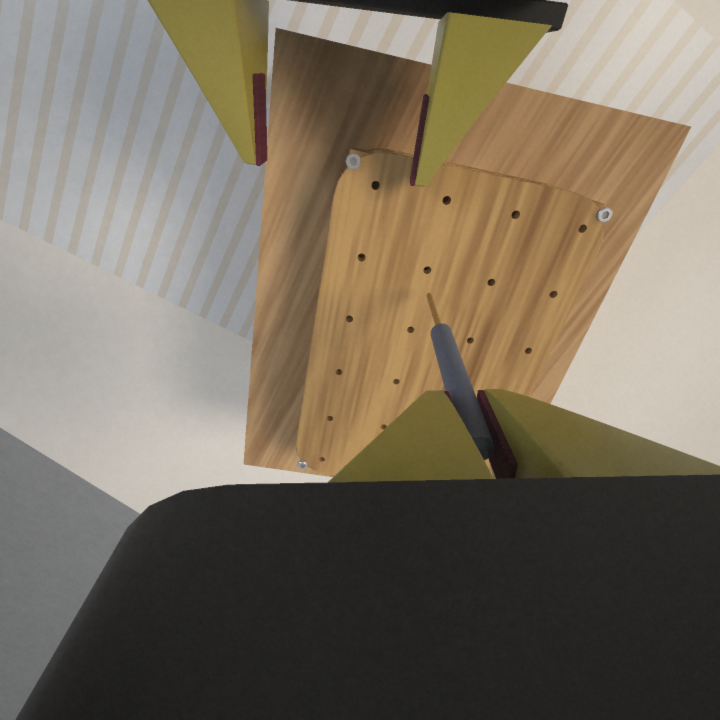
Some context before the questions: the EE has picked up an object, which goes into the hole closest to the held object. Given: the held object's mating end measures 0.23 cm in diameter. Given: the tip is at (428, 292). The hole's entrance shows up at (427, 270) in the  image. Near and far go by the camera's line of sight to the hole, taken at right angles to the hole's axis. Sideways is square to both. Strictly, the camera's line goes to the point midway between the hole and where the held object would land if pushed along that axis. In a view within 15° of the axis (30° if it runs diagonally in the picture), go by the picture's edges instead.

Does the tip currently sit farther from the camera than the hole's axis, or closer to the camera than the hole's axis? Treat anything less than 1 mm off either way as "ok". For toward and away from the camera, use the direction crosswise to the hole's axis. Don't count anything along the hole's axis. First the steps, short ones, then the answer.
Tip at (428, 292), hole at (427, 270)
Gap along the axis ≈ 7.2 mm
Pushed straight in, it lands at (425, 287)
Its miss has a component of 14.8 px farther from the camera
Scale that way ≈ 2.18 px/mm
Offset = 14.8 / 2.18 = 6.8 mm
So: Farther
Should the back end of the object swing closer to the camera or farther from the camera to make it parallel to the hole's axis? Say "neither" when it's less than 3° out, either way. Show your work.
If it were straight, the object would be seen about 22° from end-on
It's seen about 21° from end-on
Its back end leans 22 - 21 = 1° closer to the camera, so its tip points farther from the camera
So: neither
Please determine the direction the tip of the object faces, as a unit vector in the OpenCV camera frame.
[0.03, -0.49, 0.87]
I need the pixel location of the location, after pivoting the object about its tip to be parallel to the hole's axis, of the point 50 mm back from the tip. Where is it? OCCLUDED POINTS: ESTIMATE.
(450, 347)
